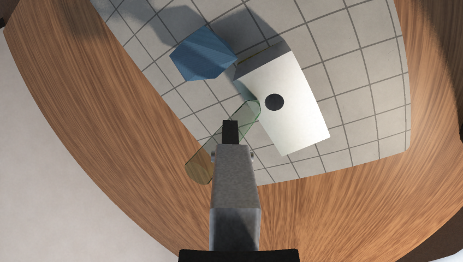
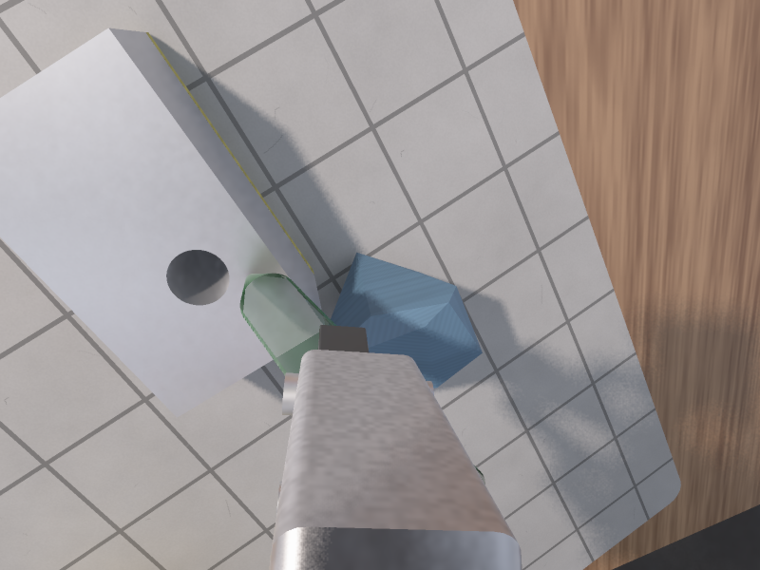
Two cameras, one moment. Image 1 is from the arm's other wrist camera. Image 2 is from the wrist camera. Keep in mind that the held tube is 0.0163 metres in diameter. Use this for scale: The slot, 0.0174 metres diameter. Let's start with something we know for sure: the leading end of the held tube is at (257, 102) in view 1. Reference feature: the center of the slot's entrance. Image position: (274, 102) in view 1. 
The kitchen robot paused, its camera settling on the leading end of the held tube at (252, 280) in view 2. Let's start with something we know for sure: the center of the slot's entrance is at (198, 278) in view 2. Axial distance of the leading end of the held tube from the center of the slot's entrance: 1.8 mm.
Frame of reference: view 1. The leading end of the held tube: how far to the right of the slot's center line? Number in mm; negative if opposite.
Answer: -14.9
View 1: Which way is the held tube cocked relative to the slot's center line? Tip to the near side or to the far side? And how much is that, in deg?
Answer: 5 degrees to the far side
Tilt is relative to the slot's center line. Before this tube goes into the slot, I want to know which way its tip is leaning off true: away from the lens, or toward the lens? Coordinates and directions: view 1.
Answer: Away from the lens
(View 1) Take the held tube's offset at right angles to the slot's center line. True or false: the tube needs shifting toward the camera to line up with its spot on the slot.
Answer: False
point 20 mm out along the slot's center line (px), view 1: (276, 114)
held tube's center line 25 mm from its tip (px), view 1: (246, 114)
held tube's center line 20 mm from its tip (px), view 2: (276, 309)
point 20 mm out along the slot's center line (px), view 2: (189, 308)
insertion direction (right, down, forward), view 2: [-0.19, -0.39, 0.90]
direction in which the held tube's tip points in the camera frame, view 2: [-0.51, -0.39, 0.77]
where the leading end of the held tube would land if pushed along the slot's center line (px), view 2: (252, 277)
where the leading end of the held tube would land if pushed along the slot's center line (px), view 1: (257, 101)
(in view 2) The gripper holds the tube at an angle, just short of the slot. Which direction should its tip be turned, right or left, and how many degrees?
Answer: Right, 20 degrees
